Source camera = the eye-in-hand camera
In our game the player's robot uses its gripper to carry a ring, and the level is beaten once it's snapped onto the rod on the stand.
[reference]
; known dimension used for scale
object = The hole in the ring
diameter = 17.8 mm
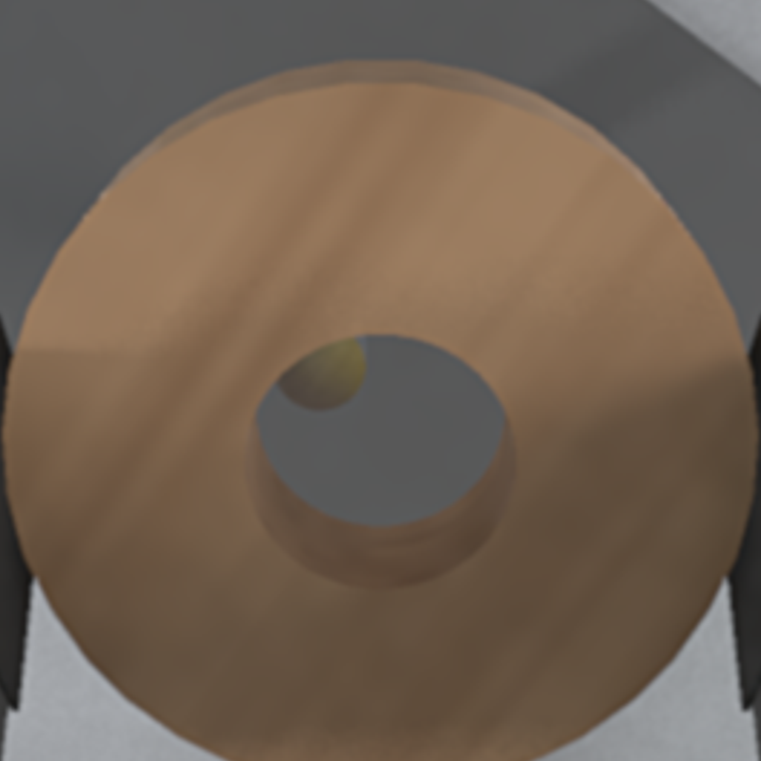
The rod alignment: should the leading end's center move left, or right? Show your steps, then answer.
Leading end at (380, 410), rod at (319, 366)
Gap along the axis ≈ 11.2 mm
Pushed straight on, it lands at (380, 364)
Its miss has a component of 61.1 px right
Scale that way ≈ 12.92 px/mm
Offset = 61.1 / 12.92 = 4.7 mm
Answer: Left
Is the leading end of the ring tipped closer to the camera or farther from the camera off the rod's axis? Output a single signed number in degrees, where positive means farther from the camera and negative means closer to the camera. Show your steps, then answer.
Leading end at (380, 410)
10 mm back along its center line: (380, 458)
If it were straight, that would be at (380, 458)
The difference has a component of 0.0 px farther from the camera
At about 14.23 px/mm, that's 0.0 / 14.23 = 0.0 mm
Its rear end leans asin(0.0 / 10) = 0° that way
Answer: 0
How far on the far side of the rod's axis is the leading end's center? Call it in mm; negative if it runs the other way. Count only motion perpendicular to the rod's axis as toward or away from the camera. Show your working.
Leading end at (380, 410), rod at (319, 366)
Gap along the axis ≈ 11.2 mm
Pushed straight on, it lands at (380, 364)
Its miss has a component of 5.6 px closer to the camera
Scale that way ≈ 12.38 px/mm
Offset = 5.6 / 12.38 = 0.5 mm
Answer: -0.5
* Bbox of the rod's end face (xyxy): [272, 321, 365, 410]
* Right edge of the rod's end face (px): (365, 369)
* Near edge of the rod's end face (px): (321, 321)
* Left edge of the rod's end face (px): (272, 363)
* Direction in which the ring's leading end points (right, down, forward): [0.00, -0.36, 0.93]
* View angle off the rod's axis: 17°
